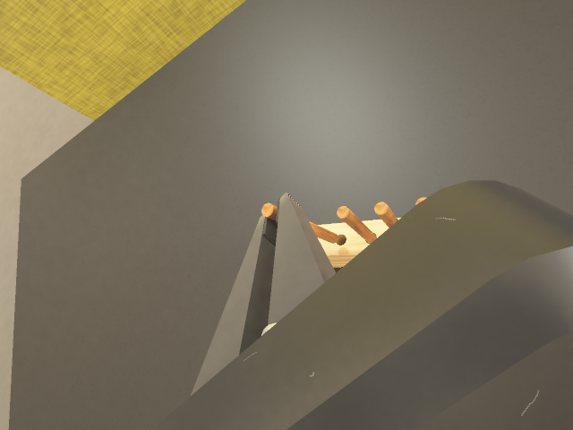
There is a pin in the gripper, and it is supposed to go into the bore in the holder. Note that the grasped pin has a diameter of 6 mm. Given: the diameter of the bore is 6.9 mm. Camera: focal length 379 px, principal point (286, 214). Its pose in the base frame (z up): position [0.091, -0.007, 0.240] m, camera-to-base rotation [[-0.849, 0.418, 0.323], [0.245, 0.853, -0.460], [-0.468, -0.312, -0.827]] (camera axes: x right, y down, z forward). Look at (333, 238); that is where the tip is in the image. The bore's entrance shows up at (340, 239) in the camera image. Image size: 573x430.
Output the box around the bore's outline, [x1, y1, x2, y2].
[335, 234, 346, 245]
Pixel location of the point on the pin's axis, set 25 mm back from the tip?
(313, 229)
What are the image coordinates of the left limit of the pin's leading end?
(328, 239)
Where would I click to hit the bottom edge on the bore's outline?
(341, 245)
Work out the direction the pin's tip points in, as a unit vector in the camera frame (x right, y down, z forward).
[0.52, 0.23, 0.82]
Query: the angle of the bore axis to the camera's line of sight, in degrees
25
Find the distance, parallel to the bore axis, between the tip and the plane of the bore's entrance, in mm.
7.5 mm
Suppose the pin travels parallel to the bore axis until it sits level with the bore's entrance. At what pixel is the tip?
(338, 241)
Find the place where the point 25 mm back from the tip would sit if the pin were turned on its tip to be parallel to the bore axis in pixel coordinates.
(315, 225)
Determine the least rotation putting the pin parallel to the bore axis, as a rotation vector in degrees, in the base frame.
[3, -5, 0]
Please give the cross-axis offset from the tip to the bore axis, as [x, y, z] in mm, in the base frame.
[-1.8, -0.5, 0.0]
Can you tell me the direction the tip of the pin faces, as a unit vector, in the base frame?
[-0.08, -0.05, -1.00]
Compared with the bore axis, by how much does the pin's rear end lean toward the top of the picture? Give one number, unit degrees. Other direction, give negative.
-4
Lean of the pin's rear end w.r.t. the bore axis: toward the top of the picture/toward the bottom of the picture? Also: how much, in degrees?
4° down
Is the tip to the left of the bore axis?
Yes
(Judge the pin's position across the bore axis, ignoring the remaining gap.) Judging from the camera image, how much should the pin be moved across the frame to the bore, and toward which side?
1.6 mm toward the right
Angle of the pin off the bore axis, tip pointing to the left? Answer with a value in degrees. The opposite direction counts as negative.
-4
